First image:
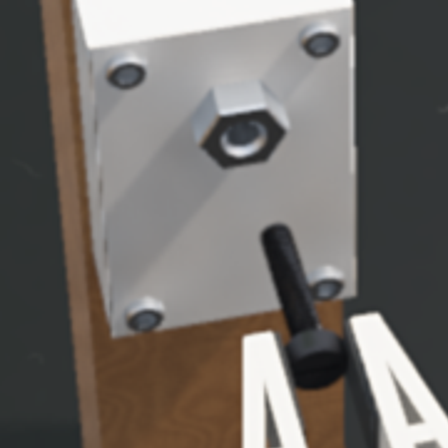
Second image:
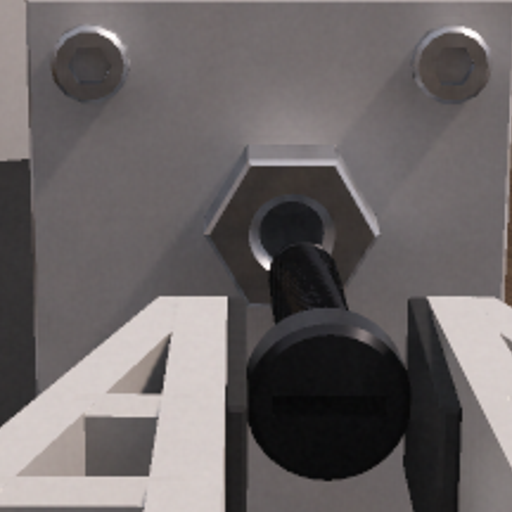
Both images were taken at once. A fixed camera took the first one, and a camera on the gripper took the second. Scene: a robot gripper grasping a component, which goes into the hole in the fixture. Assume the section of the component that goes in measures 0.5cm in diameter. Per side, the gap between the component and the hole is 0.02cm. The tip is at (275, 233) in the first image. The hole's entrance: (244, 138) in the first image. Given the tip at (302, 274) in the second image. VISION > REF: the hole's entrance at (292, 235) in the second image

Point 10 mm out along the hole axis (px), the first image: (256, 184)
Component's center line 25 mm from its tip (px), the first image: (313, 357)
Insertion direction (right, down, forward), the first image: [-0.20, -0.61, 0.77]
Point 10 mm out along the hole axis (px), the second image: (295, 269)
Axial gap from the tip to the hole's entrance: 2.4 cm
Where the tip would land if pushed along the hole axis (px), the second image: (293, 190)
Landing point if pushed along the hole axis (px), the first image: (243, 120)

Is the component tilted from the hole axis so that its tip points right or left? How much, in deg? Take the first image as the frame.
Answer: Left, 1 deg

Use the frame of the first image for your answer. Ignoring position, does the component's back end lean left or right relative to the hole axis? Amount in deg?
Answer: Right, 1 deg

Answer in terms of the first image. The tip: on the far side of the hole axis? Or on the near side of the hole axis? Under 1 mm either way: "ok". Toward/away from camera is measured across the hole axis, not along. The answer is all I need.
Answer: Near side

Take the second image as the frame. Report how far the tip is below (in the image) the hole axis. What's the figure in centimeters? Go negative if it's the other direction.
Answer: -0.4

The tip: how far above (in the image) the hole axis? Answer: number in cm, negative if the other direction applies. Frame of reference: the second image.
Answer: 0.4
